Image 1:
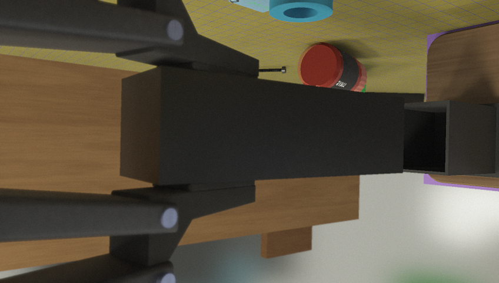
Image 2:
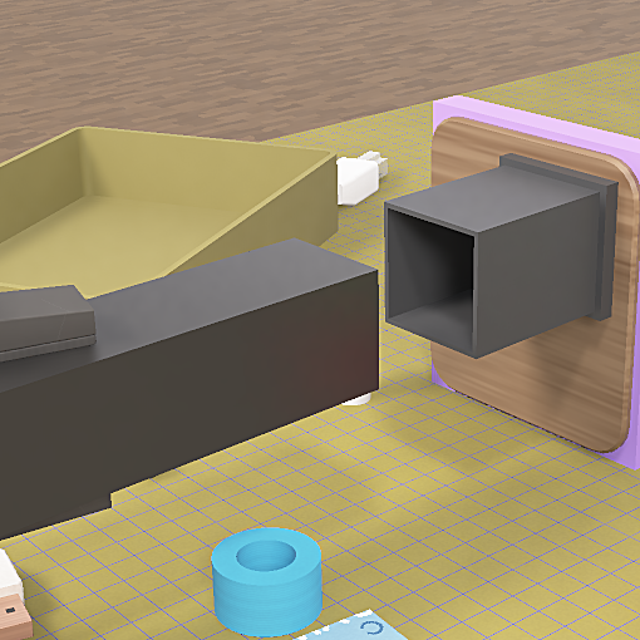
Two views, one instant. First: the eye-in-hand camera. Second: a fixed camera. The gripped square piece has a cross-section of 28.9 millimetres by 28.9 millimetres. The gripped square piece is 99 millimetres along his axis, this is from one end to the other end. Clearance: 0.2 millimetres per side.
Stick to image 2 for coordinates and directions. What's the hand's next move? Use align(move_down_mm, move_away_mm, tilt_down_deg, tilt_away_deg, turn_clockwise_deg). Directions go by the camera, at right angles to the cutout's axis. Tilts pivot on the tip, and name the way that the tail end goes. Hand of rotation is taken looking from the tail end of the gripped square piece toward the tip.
align(-0.1, 0.0, 0, 0, 0)
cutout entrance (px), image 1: (414, 137)
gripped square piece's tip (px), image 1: (372, 135)
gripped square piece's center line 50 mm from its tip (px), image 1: (278, 131)
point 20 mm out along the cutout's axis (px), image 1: (387, 136)
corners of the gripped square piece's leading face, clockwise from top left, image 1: (346, 102), (404, 97), (403, 173), (344, 168)
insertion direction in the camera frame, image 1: [0.81, 0.02, 0.58]
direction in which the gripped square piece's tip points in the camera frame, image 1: [0.81, 0.02, 0.58]
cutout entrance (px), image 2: (429, 279)
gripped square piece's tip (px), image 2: (336, 312)
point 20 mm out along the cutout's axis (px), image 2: (367, 300)
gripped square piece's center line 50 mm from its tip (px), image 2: (156, 373)
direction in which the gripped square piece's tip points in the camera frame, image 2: [0.76, -0.26, 0.59]
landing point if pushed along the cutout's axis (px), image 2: (429, 279)
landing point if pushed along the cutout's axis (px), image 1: (414, 137)
